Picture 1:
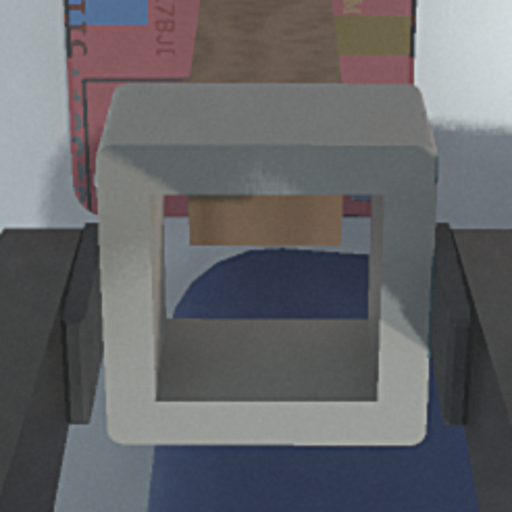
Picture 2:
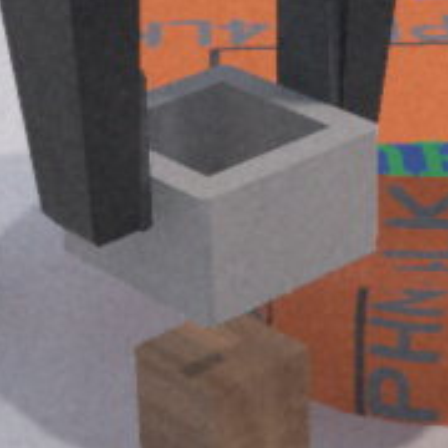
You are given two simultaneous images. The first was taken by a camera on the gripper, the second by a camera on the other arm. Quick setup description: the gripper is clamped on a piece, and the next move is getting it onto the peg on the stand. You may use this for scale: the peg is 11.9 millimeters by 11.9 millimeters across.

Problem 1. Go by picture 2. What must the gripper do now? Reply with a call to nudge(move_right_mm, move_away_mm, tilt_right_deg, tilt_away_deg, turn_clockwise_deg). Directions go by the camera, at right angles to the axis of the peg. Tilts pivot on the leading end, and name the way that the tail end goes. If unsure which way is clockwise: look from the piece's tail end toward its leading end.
nudge(-0.1, -0.1, 0, 0, 0)

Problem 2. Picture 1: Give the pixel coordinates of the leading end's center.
(267, 225)

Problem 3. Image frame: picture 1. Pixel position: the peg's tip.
(265, 174)

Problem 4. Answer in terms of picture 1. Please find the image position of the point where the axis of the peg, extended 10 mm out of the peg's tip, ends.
(265, 224)

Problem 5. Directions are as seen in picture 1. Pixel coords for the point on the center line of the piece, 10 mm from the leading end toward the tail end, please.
(266, 284)

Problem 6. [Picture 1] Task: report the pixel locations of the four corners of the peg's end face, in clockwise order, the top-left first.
(186, 100), (344, 100), (341, 245), (189, 245)

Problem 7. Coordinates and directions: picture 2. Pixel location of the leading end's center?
(219, 250)

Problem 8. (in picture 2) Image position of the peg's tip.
(221, 346)

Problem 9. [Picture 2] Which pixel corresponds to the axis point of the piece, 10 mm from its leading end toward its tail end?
(216, 153)

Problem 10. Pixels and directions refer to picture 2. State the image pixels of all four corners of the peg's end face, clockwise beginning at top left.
(134, 346), (226, 303), (309, 347), (216, 393)

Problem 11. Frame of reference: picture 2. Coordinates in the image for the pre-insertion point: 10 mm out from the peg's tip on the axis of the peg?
(218, 254)

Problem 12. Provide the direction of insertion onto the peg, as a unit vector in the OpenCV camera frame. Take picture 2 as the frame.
[0.03, 0.88, 0.48]

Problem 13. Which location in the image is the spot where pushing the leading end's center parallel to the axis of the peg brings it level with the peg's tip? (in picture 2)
(222, 346)

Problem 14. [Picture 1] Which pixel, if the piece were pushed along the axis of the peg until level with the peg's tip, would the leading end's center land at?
(267, 173)
